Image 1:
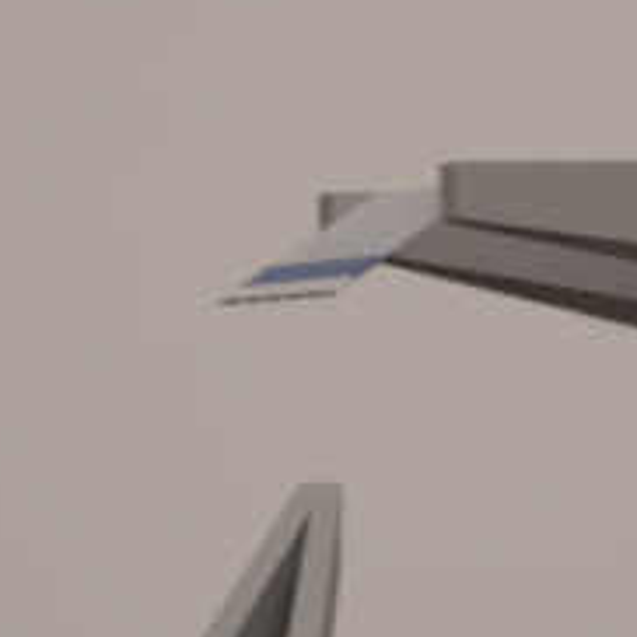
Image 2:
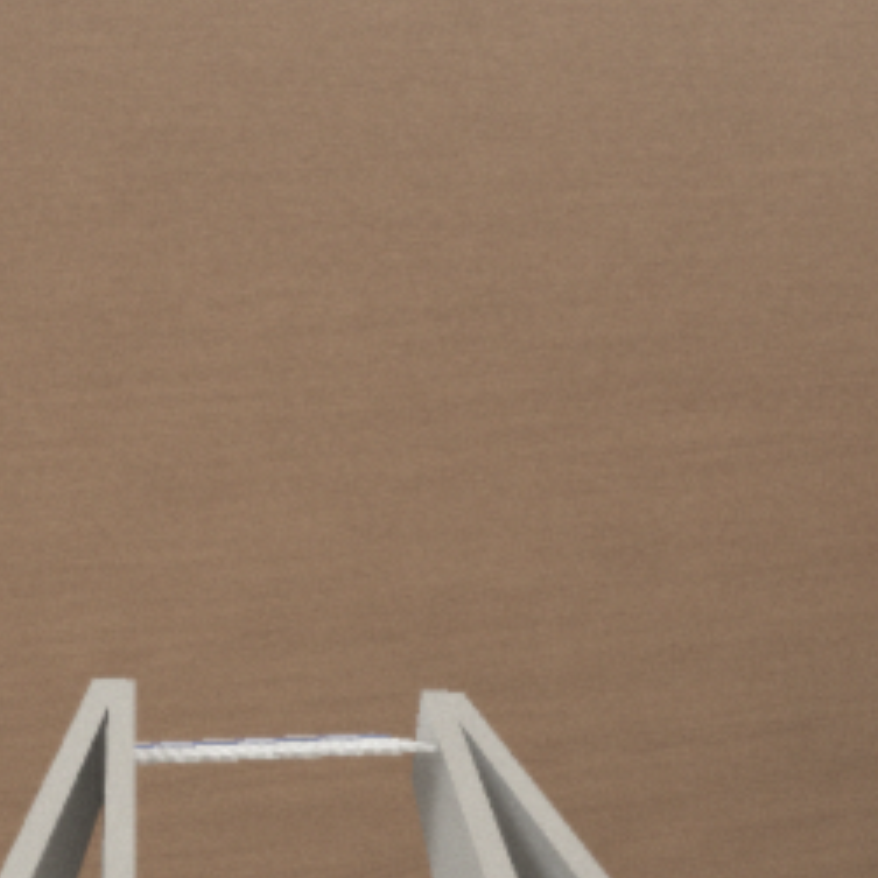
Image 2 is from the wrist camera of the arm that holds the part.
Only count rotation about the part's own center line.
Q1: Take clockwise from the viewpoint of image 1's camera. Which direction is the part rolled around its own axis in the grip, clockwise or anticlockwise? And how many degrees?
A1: Clockwise, 4°

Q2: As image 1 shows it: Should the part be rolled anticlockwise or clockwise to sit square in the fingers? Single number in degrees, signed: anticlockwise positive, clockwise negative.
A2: 4

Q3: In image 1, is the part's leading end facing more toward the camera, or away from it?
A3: Toward
